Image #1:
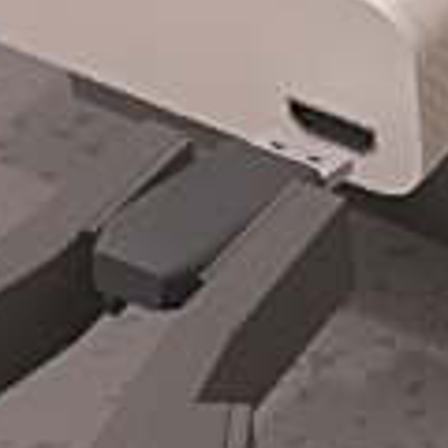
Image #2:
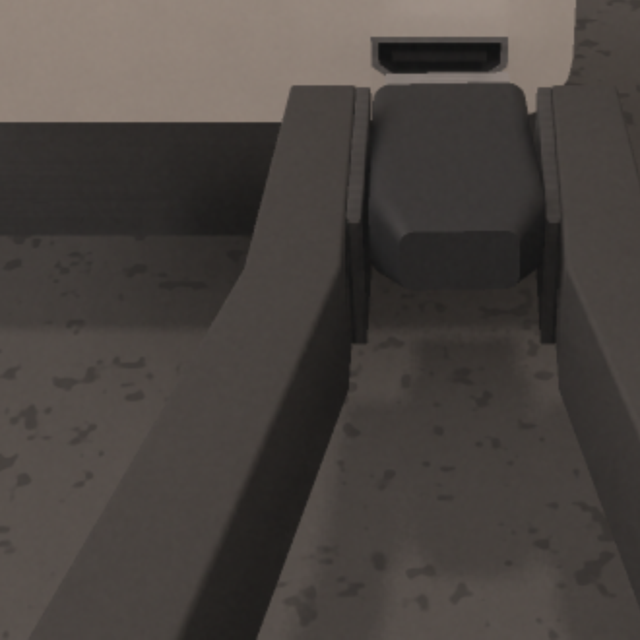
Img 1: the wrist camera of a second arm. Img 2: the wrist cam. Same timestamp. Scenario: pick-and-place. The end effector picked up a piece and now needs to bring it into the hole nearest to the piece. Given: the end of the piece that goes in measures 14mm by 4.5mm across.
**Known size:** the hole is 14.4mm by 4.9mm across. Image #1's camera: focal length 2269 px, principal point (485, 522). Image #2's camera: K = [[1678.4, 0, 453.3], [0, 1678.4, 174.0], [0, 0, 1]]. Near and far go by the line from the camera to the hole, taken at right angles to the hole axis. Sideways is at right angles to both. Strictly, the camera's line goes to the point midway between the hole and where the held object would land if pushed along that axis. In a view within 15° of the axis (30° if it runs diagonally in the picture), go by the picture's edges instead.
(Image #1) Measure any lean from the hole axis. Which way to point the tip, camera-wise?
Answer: Toward the camera.
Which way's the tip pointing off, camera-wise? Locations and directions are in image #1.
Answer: Away from the camera.
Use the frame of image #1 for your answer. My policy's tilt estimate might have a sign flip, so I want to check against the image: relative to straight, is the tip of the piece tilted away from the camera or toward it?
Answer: The tip is tilted away from the camera.
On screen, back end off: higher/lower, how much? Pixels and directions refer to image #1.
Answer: Higher, 7.1°
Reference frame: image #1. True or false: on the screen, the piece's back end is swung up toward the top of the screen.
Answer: True
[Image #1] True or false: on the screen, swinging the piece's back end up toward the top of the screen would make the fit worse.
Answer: True
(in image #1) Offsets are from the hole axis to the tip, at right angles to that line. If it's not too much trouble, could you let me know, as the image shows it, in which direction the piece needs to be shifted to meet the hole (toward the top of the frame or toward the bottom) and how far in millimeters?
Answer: Toward the top of the frame, 0.7 mm
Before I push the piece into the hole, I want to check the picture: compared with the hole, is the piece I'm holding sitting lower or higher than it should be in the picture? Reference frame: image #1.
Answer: lower
